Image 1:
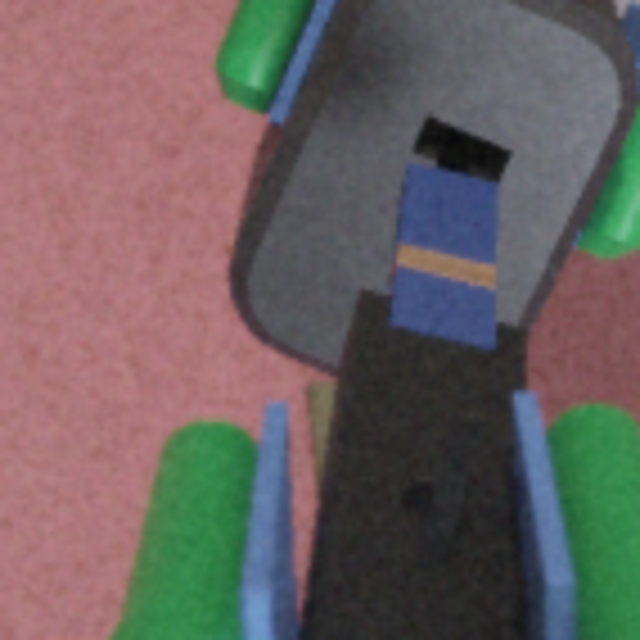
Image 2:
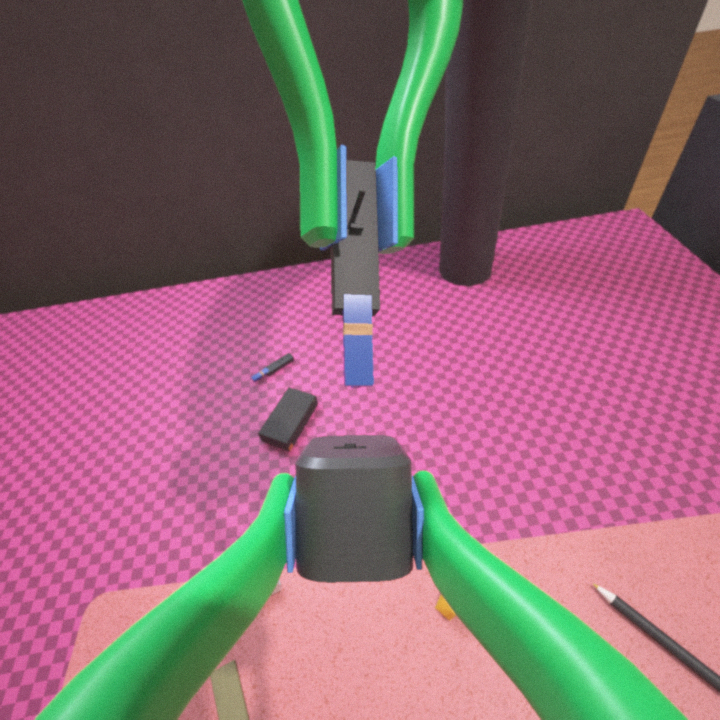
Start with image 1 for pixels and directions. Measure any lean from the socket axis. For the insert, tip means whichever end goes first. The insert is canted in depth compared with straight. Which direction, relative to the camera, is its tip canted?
Toward the camera
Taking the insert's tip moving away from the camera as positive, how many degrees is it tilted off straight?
-7°
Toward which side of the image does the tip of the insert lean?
Right
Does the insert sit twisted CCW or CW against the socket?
It sits twisted 10° CCW.
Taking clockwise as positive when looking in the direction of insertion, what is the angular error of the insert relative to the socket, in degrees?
-10°
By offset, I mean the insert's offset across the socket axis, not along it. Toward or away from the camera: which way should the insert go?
Away from the camera
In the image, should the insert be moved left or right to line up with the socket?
Right
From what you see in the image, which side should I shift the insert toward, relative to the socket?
The right
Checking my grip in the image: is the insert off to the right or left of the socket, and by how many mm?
Left, 0.7 mm
